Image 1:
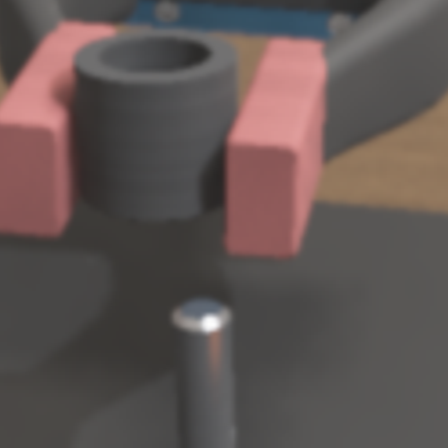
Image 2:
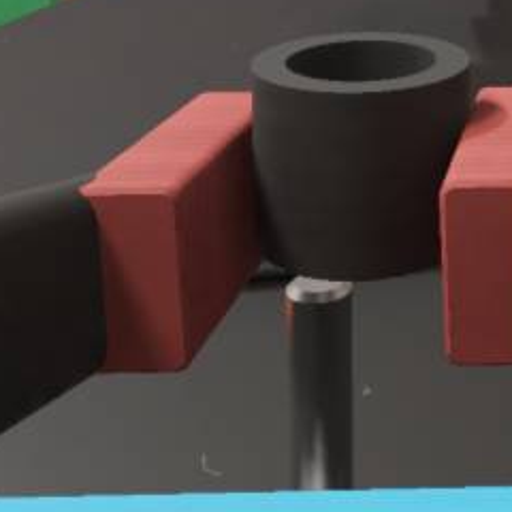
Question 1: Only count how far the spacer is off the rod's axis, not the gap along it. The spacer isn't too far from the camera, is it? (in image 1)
Yes, it is.
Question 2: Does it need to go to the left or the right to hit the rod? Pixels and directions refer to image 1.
right
